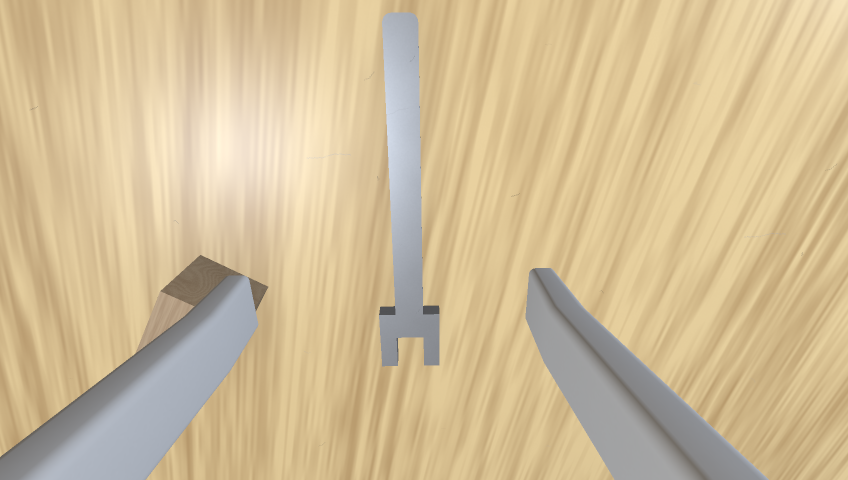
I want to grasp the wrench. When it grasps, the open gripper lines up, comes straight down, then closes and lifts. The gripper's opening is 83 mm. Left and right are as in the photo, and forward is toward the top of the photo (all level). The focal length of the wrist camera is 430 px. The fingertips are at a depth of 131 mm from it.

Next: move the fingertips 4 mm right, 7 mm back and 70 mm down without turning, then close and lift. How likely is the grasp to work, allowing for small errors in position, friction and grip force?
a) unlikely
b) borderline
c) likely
a

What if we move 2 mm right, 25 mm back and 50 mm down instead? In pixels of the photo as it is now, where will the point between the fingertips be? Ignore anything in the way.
[404, 289]

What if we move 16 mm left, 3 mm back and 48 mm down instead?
[358, 244]

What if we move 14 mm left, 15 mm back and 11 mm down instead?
[353, 319]

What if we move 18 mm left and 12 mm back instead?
[334, 333]
